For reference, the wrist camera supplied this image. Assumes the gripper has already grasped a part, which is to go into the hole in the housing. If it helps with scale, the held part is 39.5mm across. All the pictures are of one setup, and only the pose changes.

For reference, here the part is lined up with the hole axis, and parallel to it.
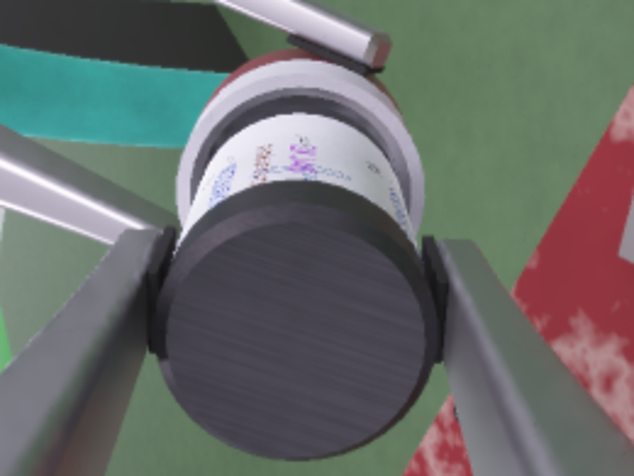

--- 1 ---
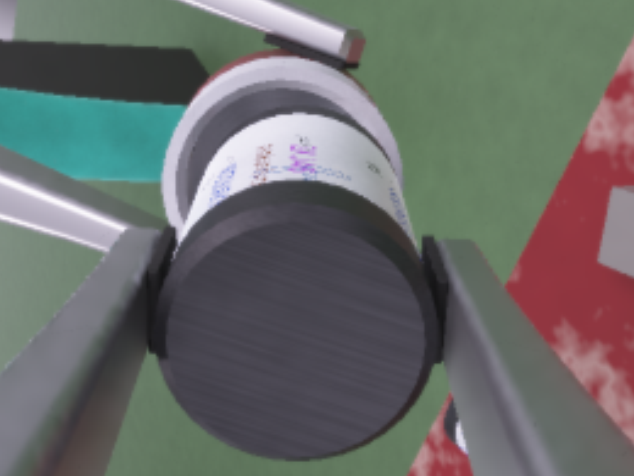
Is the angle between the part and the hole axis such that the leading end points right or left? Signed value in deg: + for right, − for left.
2

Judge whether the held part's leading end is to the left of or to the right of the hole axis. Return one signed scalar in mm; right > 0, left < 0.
3

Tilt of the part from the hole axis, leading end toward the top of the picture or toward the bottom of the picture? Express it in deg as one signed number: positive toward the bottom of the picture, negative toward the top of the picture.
-3
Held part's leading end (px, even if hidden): [300, 199]

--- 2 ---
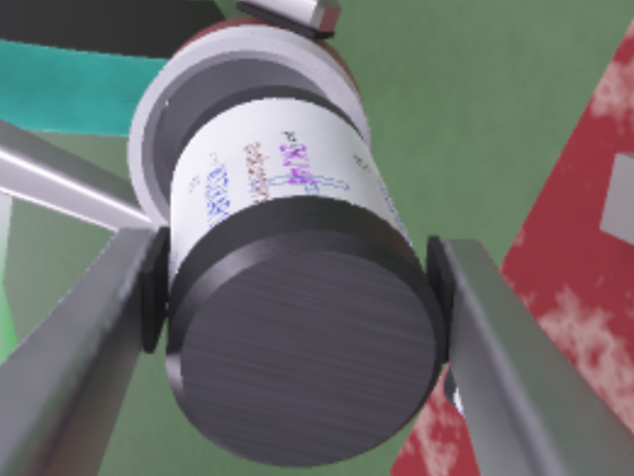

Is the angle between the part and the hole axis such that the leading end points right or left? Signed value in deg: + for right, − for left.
-8

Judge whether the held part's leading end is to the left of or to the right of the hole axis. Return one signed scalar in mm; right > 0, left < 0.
5

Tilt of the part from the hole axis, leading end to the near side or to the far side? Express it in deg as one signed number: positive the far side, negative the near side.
-5
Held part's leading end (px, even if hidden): [271, 177]

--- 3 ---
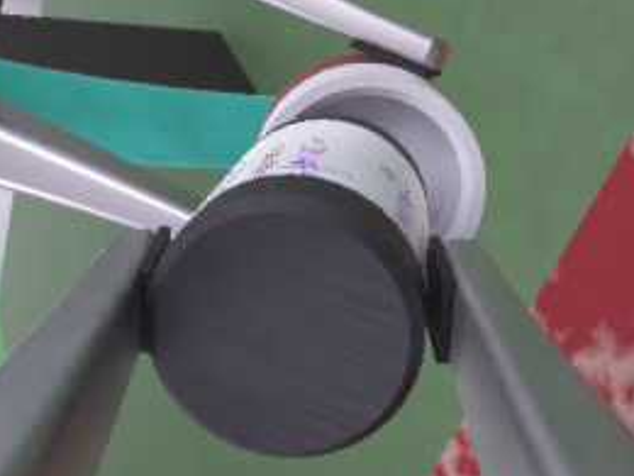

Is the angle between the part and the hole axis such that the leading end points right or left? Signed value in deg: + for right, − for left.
7

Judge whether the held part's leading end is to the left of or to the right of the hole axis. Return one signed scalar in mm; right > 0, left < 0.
-8

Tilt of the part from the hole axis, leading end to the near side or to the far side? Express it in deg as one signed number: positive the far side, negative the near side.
2
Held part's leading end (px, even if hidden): [329, 208]

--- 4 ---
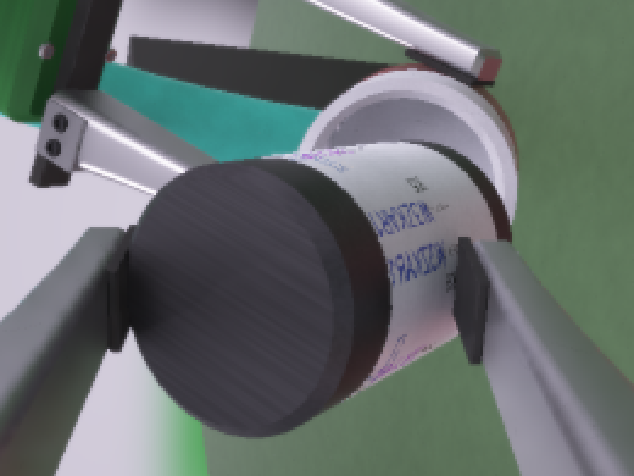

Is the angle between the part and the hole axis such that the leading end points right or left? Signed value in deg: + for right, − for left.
19

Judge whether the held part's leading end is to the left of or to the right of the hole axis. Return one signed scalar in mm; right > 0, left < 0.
7

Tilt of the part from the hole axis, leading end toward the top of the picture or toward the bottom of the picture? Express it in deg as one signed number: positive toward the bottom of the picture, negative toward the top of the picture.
6
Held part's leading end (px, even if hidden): [418, 240]

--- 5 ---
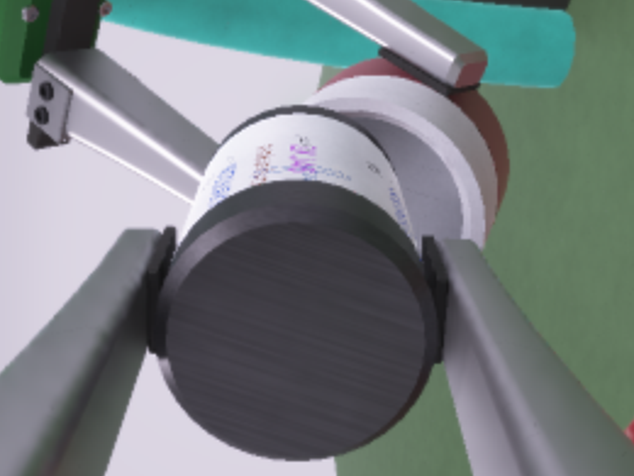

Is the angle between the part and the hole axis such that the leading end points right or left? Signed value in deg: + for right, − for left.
-19

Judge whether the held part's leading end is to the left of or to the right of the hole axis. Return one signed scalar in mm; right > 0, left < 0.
-11

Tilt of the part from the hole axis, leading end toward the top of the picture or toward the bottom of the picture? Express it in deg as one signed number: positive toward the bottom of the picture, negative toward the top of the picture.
6
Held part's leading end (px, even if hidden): [300, 199]
